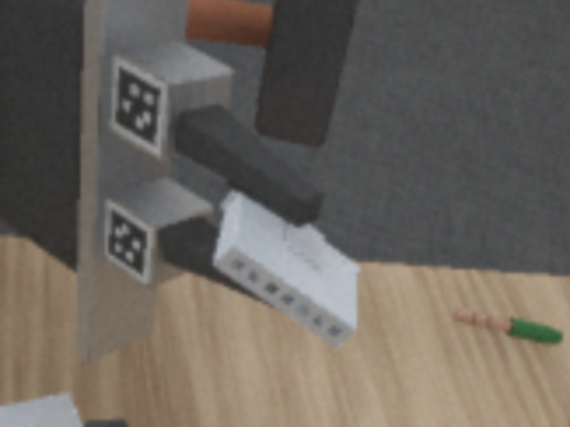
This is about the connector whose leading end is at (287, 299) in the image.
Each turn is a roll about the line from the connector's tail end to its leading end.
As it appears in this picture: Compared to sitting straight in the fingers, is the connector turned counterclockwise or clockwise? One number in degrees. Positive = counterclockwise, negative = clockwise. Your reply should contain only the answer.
-26
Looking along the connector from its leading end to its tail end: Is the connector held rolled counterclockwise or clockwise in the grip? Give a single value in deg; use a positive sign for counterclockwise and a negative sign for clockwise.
-26
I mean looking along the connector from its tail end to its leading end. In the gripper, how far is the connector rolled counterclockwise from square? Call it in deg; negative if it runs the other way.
26
